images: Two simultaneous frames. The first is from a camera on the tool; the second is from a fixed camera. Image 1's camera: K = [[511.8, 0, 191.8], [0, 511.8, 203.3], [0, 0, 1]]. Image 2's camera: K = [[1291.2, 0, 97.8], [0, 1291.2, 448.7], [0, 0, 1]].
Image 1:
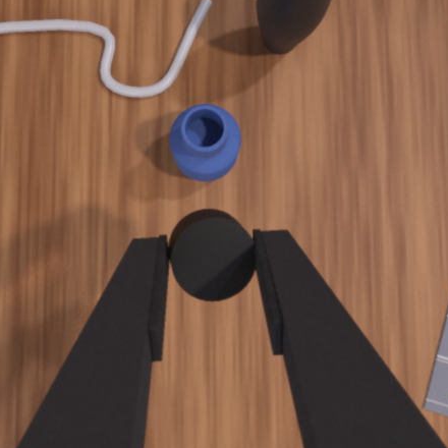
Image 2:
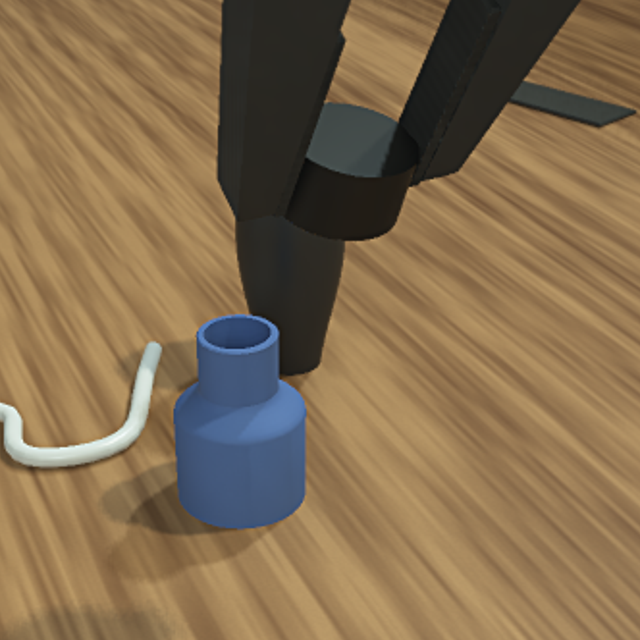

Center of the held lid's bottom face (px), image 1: (207, 247)
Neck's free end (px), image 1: (204, 128)
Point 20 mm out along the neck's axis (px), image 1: (203, 114)
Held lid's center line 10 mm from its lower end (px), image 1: (213, 257)
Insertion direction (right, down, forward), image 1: [0.04, 0.08, 1.00]
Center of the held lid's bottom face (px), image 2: (333, 203)
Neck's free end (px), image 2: (237, 332)
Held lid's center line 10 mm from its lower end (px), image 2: (348, 151)
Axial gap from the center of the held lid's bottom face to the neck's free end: 45.7 mm
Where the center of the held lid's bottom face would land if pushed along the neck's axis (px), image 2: (329, 433)
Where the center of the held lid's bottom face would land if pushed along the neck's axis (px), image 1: (208, 247)

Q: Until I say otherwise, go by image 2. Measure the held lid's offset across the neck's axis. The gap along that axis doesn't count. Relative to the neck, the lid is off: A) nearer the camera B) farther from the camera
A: A

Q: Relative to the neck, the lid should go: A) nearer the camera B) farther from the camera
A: B

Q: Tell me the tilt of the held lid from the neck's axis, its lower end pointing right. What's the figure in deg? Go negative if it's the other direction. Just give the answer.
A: -13.0

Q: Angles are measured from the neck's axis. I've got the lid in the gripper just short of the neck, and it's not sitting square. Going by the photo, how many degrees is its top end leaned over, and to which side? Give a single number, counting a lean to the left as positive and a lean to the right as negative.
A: -13.0°

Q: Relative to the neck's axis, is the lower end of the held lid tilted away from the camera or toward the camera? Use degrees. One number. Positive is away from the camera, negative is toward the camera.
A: 10.8

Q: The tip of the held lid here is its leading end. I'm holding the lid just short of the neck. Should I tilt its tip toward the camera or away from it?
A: Toward the camera.
